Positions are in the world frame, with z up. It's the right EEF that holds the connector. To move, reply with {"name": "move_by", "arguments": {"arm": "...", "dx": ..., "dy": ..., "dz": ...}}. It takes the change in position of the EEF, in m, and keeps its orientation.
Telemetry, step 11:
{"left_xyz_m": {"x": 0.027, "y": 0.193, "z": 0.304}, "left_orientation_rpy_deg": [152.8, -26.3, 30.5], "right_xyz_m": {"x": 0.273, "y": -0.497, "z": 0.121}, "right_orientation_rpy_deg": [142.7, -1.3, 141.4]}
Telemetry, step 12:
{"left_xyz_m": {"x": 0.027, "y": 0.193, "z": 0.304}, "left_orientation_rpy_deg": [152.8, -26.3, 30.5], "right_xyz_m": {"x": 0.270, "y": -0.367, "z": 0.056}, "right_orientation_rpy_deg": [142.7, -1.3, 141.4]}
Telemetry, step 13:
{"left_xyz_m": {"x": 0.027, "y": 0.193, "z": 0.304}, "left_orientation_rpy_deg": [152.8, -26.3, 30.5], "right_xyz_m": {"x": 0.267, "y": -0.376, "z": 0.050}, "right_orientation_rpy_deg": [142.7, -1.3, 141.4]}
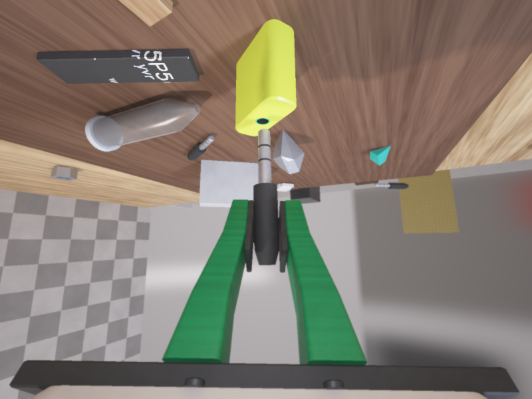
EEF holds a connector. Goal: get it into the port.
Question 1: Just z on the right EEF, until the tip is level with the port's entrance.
{"name": "move_by", "arguments": {"arm": "right", "dx": 0.000, "dy": 0.000, "dz": -0.008}}
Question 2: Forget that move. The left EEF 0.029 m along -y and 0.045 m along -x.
{"name": "move_by", "arguments": {"arm": "left", "dx": -0.045, "dy": -0.029, "dz": 0.000}}
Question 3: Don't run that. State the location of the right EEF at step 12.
{"x": 0.270, "y": -0.367, "z": 0.056}
